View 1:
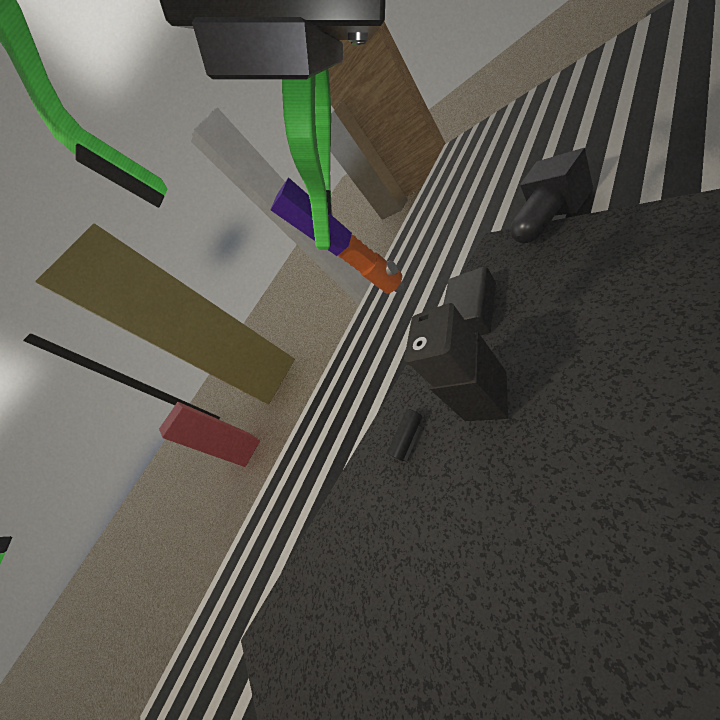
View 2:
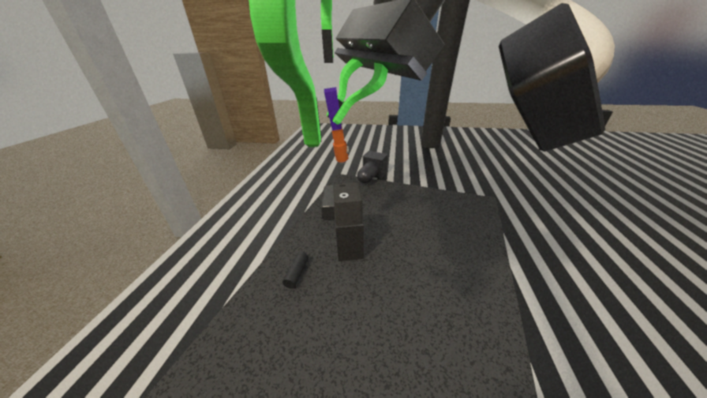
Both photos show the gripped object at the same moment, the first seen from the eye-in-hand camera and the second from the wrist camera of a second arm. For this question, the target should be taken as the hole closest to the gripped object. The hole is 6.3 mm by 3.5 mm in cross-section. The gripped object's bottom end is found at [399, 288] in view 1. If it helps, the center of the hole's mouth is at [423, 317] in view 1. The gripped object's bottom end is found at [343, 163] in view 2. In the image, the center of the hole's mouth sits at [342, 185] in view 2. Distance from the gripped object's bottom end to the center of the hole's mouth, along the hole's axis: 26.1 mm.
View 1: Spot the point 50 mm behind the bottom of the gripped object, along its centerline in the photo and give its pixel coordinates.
[320, 226]
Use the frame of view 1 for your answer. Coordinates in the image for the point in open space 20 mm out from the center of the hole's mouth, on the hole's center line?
[404, 295]
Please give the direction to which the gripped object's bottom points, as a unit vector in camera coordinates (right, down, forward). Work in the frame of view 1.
[0.75, 0.38, 0.54]
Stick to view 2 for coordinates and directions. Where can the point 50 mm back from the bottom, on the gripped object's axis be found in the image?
[334, 113]
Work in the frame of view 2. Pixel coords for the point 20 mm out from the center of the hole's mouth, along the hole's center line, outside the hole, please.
[341, 168]
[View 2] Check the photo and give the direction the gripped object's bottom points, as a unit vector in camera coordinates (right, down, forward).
[0.12, 0.74, 0.66]
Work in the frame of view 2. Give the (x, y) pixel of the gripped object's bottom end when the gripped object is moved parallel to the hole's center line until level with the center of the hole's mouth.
[344, 186]
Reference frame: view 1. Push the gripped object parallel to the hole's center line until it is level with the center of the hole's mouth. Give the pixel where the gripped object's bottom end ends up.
[425, 318]
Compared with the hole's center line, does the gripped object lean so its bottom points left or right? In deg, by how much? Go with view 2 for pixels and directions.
right, 6.0°
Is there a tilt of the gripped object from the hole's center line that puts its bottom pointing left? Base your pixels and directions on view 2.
no
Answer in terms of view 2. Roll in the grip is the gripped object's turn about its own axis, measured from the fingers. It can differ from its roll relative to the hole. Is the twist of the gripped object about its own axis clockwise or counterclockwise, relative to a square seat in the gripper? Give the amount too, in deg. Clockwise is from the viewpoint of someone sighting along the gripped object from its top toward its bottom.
Hard to tell from this view: probably between 24.0° clockwise and 7.0° counterclockwise. A closer look or another angle would help.
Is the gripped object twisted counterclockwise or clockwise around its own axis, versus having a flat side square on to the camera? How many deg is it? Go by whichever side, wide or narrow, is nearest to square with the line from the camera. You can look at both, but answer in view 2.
Unclear from this view: probably between 15.0° clockwise and 67.0° counterclockwise. I'd look again from closer, or from another side.
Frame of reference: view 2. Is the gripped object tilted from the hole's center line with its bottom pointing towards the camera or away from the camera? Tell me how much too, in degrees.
away, 7.8°
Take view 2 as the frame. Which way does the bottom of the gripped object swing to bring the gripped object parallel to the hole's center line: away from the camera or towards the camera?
towards
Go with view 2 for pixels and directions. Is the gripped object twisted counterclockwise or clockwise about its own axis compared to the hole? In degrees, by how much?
Can't tell exactly from this view: probably between 12.0° clockwise and 20.0° counterclockwise. A closer look or another angle would help.
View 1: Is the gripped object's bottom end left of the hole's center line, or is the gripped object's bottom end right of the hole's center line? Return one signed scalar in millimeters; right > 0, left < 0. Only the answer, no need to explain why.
0.8
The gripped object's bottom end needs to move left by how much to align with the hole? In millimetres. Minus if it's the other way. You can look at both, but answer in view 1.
0.8
